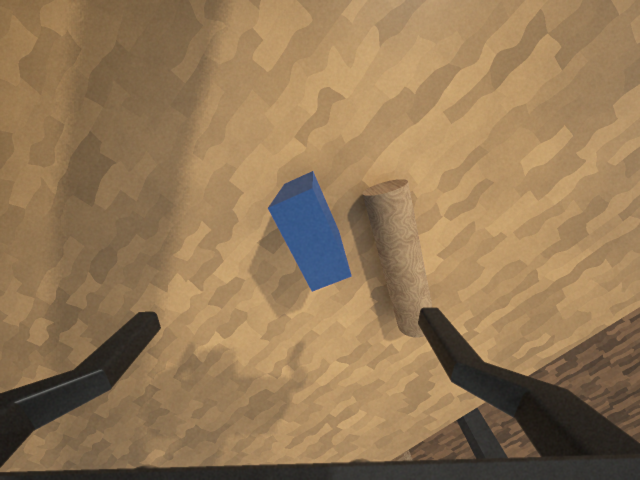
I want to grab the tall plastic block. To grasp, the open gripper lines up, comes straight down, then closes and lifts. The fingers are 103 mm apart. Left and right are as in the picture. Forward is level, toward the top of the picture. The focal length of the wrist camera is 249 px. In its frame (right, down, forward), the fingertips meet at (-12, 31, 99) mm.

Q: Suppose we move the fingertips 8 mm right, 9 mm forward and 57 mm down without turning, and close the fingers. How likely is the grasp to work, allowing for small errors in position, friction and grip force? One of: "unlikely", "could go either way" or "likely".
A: could go either way

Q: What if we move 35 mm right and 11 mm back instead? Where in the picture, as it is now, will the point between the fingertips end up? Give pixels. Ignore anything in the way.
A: (374, 339)

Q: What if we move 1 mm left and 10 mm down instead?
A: (289, 303)

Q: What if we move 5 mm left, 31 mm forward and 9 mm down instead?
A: (275, 236)

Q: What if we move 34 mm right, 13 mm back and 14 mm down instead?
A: (366, 321)
